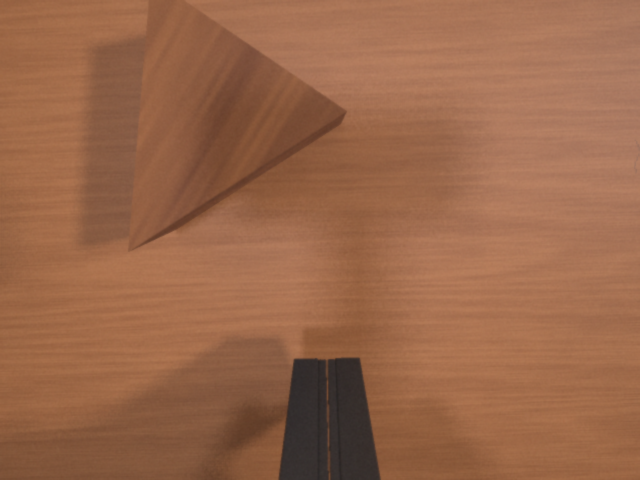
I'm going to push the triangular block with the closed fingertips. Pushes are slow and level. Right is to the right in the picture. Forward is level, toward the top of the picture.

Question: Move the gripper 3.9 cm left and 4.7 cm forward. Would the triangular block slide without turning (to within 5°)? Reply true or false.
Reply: false
